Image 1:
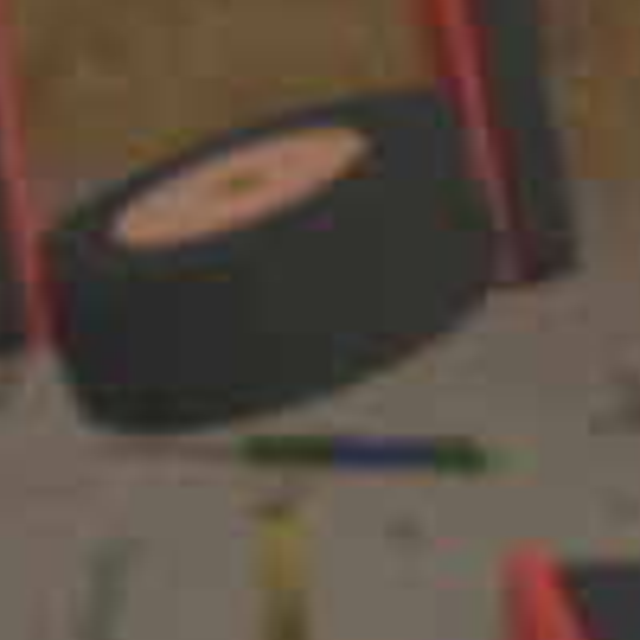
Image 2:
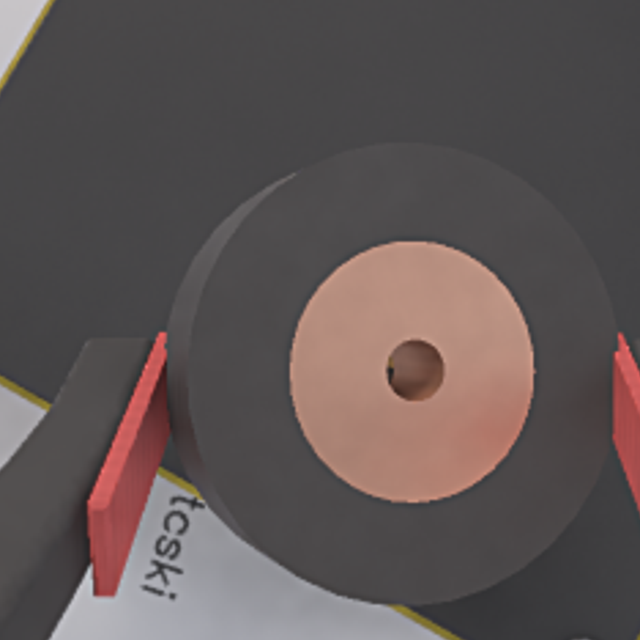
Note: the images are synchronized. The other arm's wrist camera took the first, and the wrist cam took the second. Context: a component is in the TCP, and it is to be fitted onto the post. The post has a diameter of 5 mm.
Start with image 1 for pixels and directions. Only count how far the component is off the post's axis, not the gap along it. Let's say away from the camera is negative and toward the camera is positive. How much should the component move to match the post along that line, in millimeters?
+3.3 mm
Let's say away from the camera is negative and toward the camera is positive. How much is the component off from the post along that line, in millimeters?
-3.3 mm
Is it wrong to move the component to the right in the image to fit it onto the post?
Yes
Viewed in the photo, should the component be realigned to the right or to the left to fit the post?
Left
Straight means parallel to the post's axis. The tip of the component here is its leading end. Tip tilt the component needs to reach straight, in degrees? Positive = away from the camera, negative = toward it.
-5.6°
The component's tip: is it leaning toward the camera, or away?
away
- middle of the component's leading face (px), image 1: (293, 332)
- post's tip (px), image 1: (276, 510)
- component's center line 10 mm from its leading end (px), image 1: (257, 239)
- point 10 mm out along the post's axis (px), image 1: (270, 411)
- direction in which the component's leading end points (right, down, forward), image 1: [0.36, 0.89, 0.27]
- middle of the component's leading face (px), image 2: (367, 368)
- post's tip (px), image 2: (397, 347)
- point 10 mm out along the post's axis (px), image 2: (399, 346)
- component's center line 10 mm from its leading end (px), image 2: (396, 369)
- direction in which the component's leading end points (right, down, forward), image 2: [-0.32, 0.09, 0.94]
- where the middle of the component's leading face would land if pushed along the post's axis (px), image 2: (368, 366)
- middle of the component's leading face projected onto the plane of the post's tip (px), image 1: (302, 499)
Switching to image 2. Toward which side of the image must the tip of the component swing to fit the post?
Right
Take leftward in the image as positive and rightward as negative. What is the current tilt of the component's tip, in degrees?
17.7°
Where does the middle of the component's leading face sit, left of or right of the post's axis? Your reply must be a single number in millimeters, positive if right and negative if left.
-3.5
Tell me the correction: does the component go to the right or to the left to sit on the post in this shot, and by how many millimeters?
To the right, 3.5 millimeters
